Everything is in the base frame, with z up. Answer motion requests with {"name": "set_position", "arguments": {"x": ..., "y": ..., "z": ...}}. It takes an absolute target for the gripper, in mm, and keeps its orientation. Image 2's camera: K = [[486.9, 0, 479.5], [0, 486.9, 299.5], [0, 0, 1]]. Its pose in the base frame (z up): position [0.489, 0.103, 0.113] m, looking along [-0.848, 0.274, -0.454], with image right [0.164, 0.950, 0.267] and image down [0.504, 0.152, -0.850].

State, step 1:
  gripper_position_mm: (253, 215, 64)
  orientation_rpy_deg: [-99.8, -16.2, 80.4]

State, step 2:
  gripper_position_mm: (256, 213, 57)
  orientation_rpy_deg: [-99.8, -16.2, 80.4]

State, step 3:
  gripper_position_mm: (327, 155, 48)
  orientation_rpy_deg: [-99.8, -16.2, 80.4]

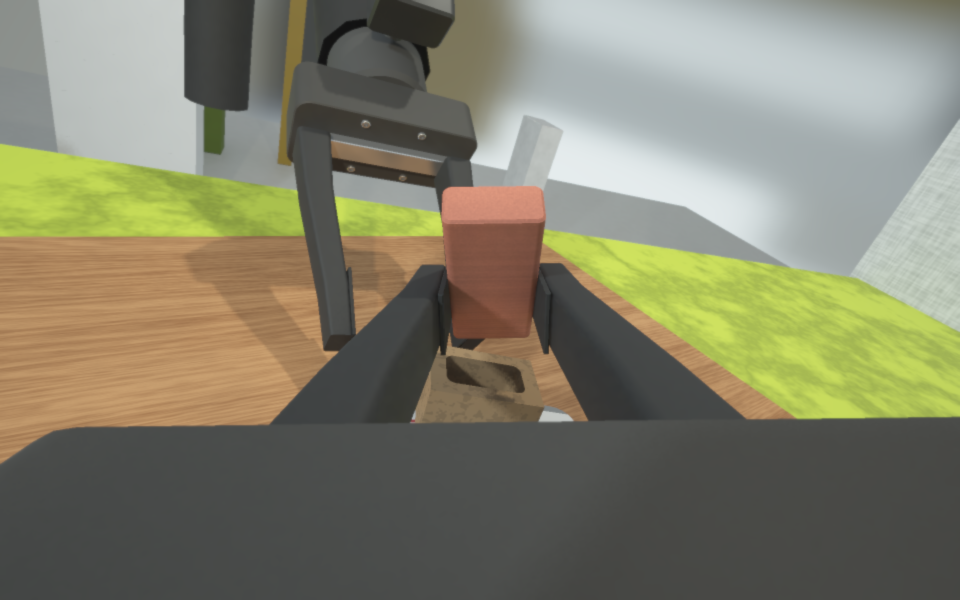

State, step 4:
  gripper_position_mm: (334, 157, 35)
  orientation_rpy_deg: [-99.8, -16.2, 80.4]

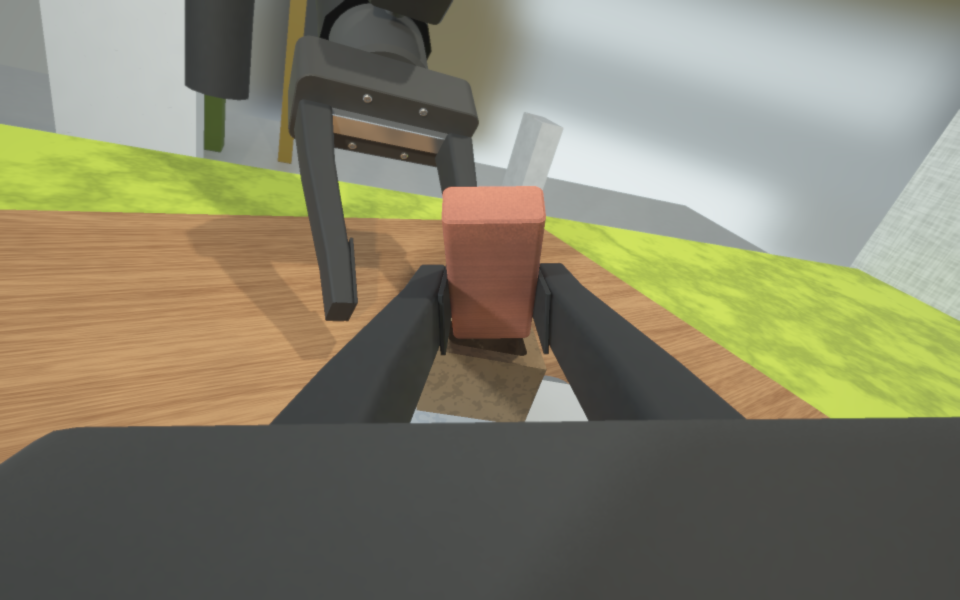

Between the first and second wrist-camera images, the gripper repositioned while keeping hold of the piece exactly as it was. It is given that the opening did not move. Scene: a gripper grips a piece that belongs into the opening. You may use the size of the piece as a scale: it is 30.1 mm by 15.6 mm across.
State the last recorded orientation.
[-99.8, -16.2, 80.4]
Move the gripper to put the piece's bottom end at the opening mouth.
{"name": "set_position", "arguments": {"x": 335, "y": 157, "z": 28}}
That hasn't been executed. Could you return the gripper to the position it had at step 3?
{"name": "set_position", "arguments": {"x": 327, "y": 155, "z": 48}}
